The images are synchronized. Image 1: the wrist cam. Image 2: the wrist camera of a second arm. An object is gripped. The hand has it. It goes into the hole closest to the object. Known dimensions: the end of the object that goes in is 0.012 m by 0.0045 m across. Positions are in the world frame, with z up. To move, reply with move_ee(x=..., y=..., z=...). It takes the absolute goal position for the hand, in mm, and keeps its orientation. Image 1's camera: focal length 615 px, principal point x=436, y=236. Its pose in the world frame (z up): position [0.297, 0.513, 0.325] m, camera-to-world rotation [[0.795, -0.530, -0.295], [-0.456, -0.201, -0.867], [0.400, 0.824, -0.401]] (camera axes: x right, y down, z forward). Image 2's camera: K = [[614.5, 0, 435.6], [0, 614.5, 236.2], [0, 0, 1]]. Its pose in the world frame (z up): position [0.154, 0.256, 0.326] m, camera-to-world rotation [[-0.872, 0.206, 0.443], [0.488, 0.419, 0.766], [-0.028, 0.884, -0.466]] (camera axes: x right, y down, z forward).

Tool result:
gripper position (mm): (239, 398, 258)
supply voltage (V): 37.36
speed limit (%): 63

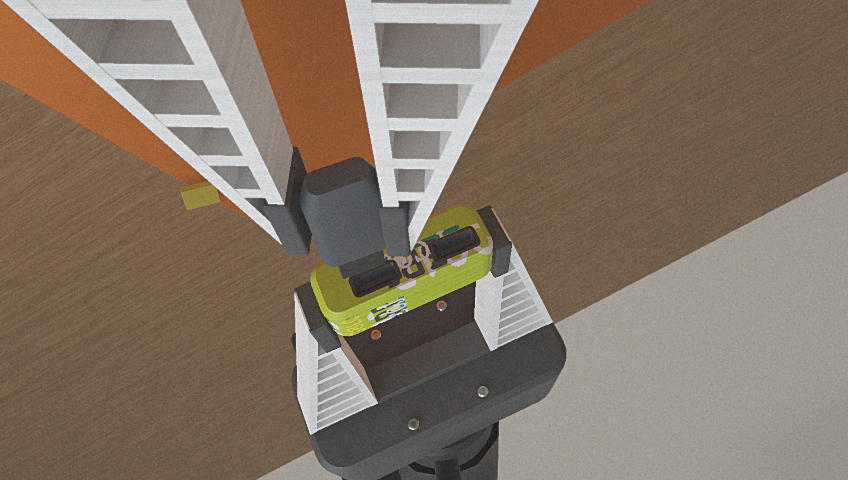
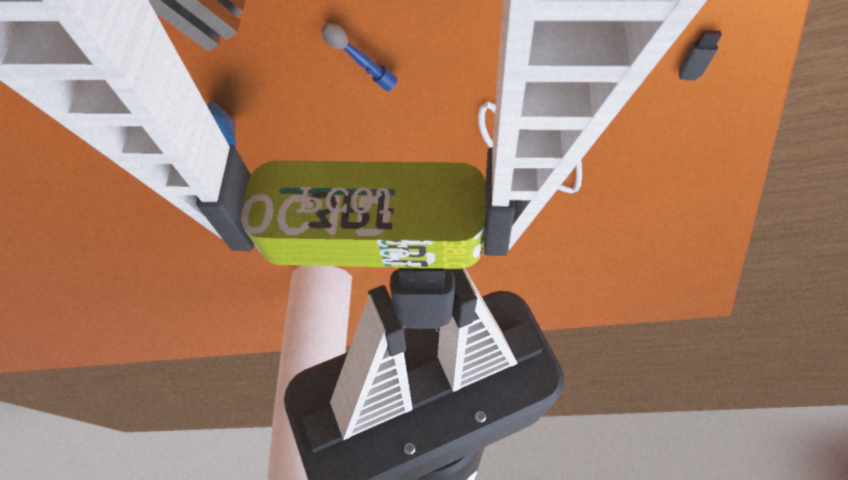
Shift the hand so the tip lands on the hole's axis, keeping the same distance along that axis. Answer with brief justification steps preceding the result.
Now at (239, 398, 258)
Move by (2, -1, 0)
x: 239 + 2 = 241
y: 398 - 1 = 397
z: 258 + 0 = 258
Answer: move_ee(x=241, y=397, z=258)

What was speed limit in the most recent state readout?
63%

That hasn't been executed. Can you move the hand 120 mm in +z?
move_ee(x=239, y=398, z=378)
